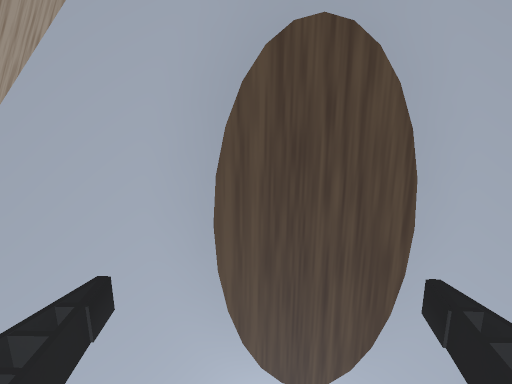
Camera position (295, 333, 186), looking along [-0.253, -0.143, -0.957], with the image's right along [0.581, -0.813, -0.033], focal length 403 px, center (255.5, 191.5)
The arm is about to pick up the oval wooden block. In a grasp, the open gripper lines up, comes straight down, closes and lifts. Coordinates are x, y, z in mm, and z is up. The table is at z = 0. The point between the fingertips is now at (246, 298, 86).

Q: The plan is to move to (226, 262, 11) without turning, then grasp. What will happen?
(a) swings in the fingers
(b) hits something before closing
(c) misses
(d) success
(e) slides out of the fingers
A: d

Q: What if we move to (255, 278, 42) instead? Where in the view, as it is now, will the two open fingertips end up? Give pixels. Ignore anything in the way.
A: (211, 244) and (437, 246)

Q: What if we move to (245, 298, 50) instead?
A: (147, 243) and (384, 245)

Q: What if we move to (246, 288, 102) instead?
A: (124, 347) and (478, 352)
